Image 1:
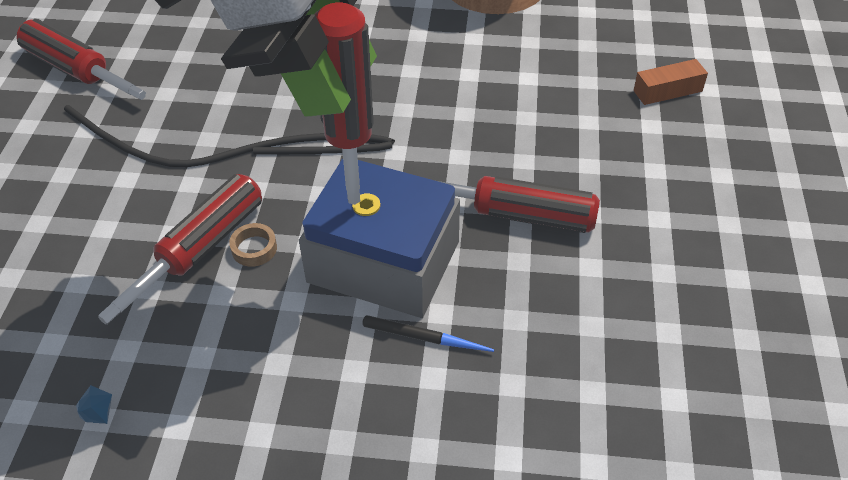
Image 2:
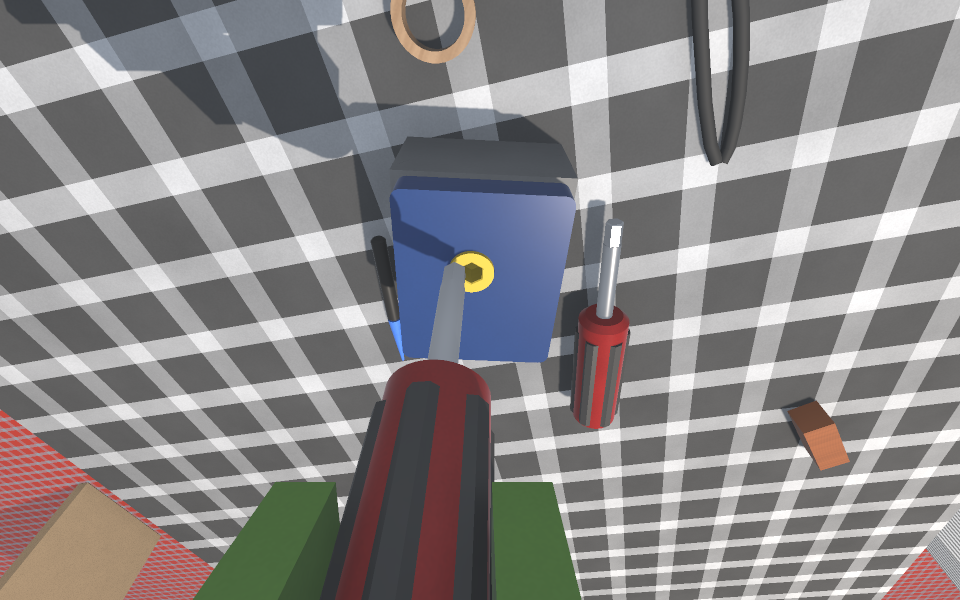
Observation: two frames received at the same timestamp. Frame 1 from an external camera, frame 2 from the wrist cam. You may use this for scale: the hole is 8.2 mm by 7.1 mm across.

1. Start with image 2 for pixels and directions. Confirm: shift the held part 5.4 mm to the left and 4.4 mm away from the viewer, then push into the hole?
Not yet. That move goes the wrong way. Twist the held part 2.5° clockwise, as seen from its back end. Shift the held part 5.4 mm to the right and 4.4 mm away from the viewer. Then guide it straight in.
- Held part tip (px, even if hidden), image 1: (354, 200)
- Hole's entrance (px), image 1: (366, 203)
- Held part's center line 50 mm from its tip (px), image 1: (348, 134)
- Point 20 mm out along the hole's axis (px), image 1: (364, 178)
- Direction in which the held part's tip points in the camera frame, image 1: [-0.01, 0.63, 0.77]
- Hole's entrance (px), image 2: (471, 273)
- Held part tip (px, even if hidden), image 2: (455, 271)
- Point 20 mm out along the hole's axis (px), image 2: (469, 309)
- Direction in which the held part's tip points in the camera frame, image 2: [0.03, -0.60, 0.80]
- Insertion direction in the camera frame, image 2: [0.01, -0.59, 0.81]
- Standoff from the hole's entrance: 6.2 mm
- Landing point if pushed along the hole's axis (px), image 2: (456, 261)
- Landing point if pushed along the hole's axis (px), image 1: (354, 207)

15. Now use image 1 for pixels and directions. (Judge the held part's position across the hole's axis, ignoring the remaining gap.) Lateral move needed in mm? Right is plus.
6.5 mm

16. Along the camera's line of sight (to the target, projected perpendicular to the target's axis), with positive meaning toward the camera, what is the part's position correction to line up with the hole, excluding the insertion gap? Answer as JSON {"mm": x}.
{"mm": -2.4}

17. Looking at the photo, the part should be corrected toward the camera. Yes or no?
No
